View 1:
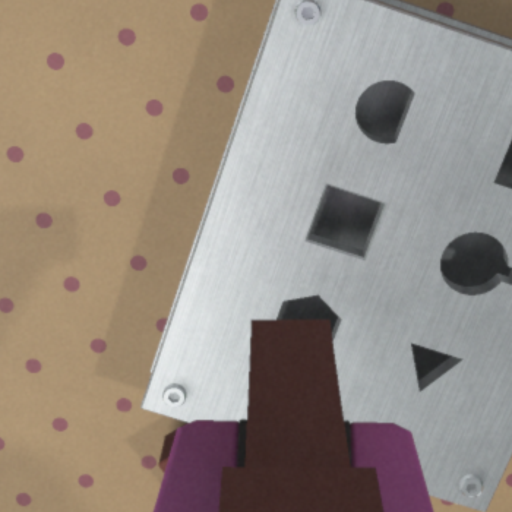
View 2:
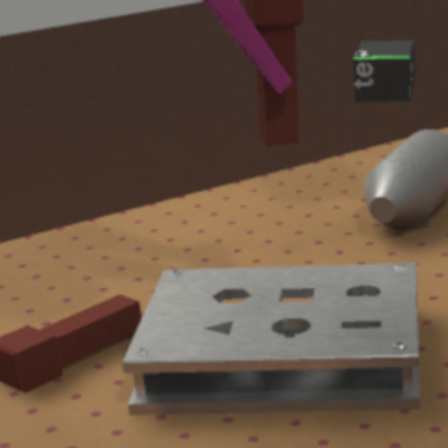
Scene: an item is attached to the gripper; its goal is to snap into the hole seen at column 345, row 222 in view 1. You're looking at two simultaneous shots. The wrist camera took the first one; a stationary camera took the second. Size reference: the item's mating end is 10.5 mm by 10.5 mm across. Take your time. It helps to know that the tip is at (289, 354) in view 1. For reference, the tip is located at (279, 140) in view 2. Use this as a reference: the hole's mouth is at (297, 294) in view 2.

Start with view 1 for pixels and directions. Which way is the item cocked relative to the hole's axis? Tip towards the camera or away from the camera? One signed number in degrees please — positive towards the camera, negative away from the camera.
-1.6

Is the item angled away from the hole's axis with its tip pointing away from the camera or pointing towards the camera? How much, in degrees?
away, 1.6°

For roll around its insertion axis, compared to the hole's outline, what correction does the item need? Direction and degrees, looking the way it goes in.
Clockwise 18.1°
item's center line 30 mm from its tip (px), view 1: (295, 484)
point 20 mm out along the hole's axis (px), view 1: (352, 265)
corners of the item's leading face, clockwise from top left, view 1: (251, 318), (329, 318), (327, 389), (250, 389)
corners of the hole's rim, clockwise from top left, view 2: (282, 287), (315, 286), (312, 300), (279, 301)
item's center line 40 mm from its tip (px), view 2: (274, 12)
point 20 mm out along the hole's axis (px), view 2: (293, 238)
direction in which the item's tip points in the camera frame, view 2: [0.01, 0.87, 0.50]
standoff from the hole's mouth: 49.9 mm
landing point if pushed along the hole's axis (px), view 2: (289, 283)
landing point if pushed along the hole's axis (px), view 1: (291, 222)
